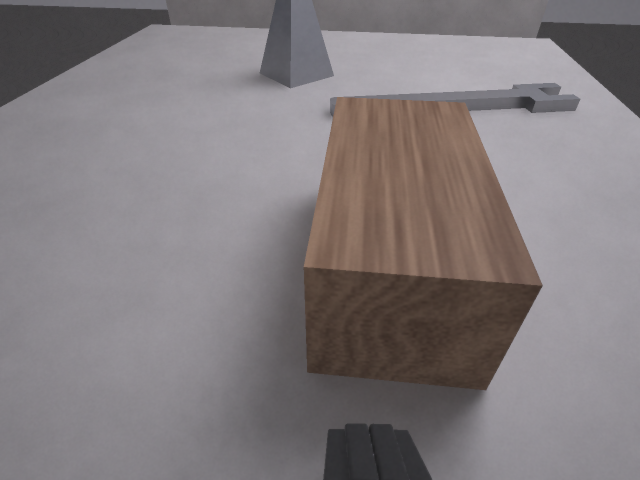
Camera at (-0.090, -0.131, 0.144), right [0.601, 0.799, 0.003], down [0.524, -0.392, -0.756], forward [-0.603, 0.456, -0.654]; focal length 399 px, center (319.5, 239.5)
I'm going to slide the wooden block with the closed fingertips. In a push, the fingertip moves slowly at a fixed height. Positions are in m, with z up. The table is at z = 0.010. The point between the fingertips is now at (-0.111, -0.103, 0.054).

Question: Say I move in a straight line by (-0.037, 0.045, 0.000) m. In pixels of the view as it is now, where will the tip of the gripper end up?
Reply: (393, 269)

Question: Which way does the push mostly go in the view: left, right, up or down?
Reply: up

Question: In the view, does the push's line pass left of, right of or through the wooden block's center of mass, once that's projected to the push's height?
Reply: Through it

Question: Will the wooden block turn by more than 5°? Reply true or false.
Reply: false

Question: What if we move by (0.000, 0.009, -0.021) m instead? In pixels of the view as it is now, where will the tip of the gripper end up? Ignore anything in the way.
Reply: (386, 466)

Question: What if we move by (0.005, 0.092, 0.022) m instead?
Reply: (634, 225)

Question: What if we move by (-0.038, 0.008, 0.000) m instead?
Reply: (297, 324)

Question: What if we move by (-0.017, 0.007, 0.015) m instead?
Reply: (345, 342)
